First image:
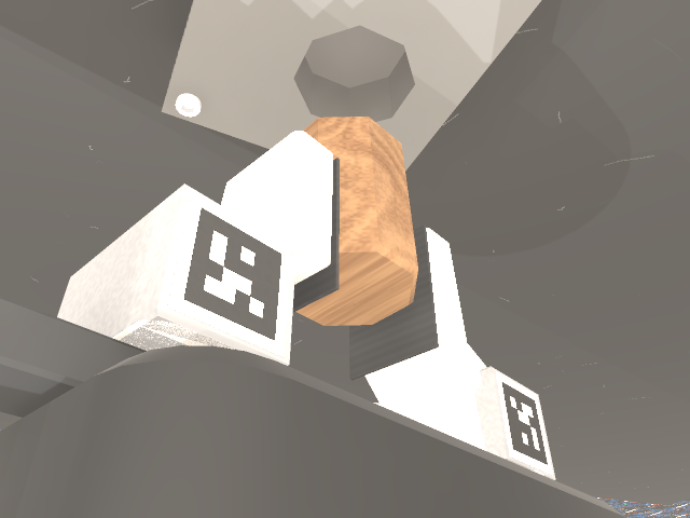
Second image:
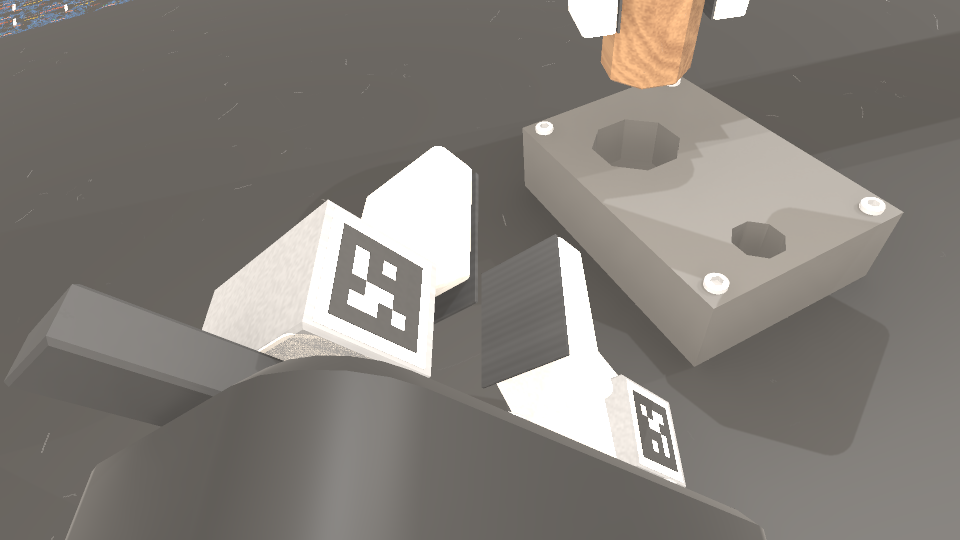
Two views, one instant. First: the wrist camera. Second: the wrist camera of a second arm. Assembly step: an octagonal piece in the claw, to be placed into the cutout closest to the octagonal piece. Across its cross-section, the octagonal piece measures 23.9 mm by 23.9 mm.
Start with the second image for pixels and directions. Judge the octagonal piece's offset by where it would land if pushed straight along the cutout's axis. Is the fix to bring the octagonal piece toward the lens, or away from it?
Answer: Toward the lens, 3.2 mm.
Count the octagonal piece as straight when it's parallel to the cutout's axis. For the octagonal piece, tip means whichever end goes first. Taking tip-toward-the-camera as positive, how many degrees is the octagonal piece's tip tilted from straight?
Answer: -2 degrees
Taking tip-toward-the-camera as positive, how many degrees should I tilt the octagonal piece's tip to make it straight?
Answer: 2 degrees
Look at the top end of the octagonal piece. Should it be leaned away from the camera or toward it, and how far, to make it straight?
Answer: Away from the camera, 2 degrees
